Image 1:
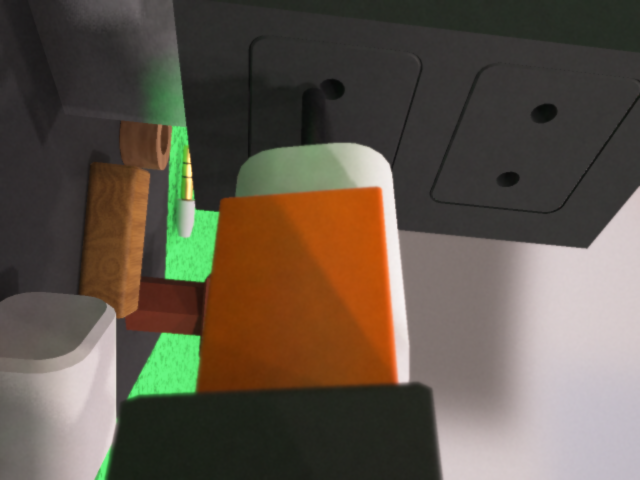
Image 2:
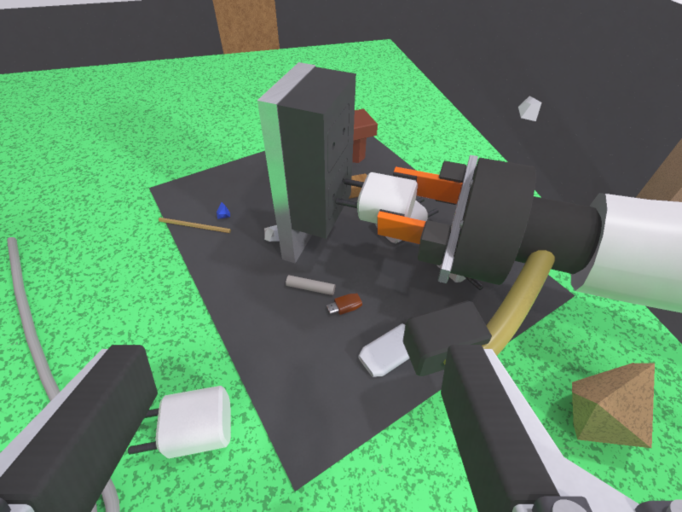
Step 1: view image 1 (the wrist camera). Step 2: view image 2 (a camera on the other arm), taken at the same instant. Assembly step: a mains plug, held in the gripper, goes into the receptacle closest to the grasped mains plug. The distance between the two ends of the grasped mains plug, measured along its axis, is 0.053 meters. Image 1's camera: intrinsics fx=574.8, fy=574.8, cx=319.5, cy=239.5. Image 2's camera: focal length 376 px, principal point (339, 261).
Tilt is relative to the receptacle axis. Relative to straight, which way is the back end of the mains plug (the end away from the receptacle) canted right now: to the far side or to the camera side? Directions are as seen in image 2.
Camera side

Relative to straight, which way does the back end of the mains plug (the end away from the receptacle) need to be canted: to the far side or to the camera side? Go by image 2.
Far side

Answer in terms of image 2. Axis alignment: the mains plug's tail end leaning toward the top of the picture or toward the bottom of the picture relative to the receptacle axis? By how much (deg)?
2 degrees up

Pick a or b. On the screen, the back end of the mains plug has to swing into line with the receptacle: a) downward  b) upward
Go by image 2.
a

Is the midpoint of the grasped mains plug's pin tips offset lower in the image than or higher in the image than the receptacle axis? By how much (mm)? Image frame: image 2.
0.9 mm lower

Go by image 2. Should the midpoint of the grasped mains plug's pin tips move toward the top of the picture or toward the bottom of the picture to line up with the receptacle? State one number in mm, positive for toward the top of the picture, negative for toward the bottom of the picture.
0.9

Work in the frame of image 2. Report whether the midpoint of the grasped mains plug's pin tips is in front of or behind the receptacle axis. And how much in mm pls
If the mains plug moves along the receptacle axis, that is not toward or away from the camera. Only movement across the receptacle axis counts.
0.8 mm behind

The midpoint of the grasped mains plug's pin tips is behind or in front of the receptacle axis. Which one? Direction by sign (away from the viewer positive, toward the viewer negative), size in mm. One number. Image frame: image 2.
0.8

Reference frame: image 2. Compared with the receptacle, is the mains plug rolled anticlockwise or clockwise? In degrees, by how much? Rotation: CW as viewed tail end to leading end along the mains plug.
13 degrees anticlockwise

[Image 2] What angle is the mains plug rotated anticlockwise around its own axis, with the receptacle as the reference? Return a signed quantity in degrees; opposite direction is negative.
13
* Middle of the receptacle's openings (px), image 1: (325, 126)
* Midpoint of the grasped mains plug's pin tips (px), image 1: (319, 132)
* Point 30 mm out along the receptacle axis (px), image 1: (319, 247)
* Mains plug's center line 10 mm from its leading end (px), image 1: (319, 169)
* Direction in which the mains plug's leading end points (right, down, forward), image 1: [0.00, -0.81, 0.59]
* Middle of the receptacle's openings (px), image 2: (338, 189)
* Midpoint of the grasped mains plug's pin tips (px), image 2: (340, 190)
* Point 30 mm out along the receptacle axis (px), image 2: (377, 198)
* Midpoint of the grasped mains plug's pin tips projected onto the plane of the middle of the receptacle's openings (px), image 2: (338, 190)
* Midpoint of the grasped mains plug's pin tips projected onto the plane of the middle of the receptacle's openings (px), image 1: (320, 126)
